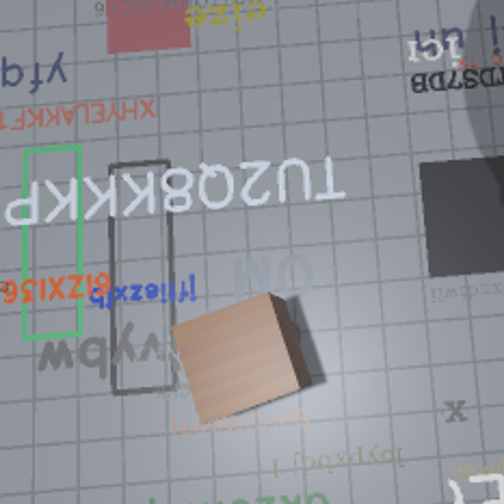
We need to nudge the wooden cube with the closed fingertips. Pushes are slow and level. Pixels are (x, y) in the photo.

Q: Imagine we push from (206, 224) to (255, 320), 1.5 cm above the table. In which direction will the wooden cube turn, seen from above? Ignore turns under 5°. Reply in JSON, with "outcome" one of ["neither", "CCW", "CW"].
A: {"outcome": "CW"}
